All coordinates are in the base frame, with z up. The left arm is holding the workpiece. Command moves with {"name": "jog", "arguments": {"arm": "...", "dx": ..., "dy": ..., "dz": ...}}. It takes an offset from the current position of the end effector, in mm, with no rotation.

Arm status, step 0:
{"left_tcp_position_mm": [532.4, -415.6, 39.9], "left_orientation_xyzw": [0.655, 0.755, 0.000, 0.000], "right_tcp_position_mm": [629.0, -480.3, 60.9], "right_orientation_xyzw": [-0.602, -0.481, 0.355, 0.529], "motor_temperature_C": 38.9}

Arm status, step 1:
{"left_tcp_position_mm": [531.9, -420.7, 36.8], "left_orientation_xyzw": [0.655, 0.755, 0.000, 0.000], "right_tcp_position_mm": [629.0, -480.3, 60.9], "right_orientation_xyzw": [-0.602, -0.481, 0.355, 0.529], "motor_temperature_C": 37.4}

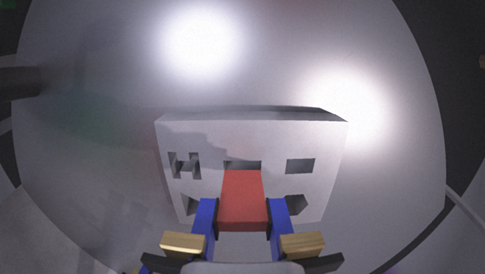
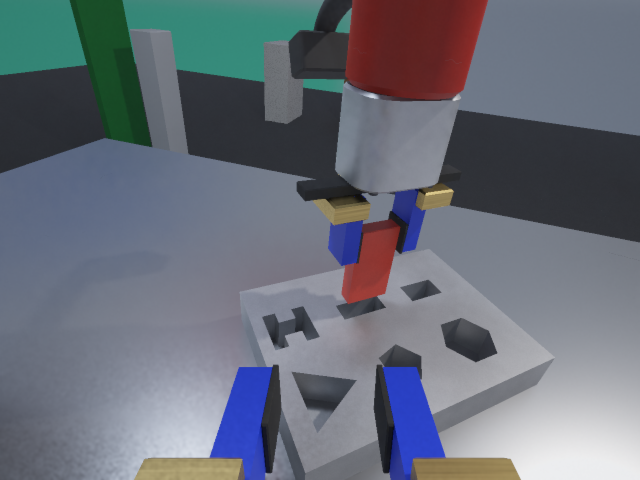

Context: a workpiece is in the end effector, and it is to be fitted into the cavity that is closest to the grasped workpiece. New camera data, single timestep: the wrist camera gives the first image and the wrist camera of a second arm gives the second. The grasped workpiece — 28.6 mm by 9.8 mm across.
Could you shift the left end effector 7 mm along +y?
{"name": "jog", "arguments": {"arm": "left", "dx": 0.0, "dy": 7.0, "dz": 0.0}}

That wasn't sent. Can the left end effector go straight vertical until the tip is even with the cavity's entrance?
{"name": "jog", "arguments": {"arm": "left", "dx": 0.0, "dy": 0.0, "dz": -11.3}}
